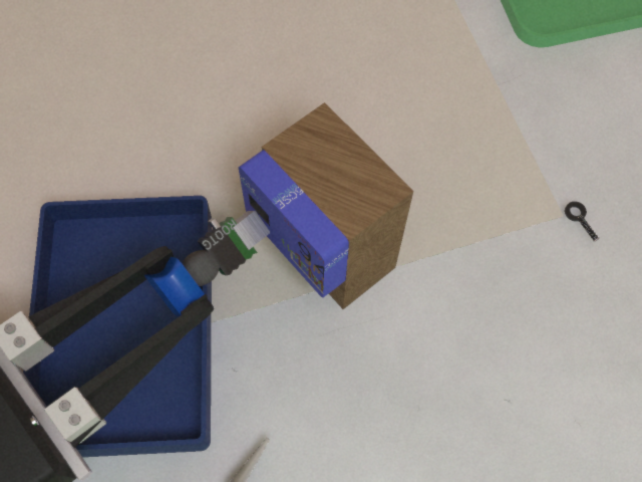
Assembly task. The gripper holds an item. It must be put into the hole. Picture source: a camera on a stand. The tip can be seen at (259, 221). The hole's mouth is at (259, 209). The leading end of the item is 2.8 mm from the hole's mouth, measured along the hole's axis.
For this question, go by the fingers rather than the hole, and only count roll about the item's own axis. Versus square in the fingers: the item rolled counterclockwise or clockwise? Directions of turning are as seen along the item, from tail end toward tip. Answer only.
Clockwise

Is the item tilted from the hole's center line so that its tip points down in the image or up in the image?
Up

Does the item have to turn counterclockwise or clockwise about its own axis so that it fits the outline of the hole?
Counterclockwise

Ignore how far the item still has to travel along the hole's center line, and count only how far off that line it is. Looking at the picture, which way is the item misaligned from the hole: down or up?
Down
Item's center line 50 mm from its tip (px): (183, 281)
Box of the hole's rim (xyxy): [248, 193, 269, 225]
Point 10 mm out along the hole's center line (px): (243, 220)
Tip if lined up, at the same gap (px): (254, 212)
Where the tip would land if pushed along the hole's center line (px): (263, 218)
